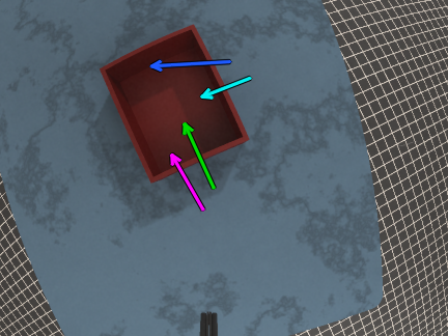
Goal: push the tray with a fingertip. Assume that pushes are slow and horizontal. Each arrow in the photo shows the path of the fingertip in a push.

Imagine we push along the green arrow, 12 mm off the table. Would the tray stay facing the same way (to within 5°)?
Yes
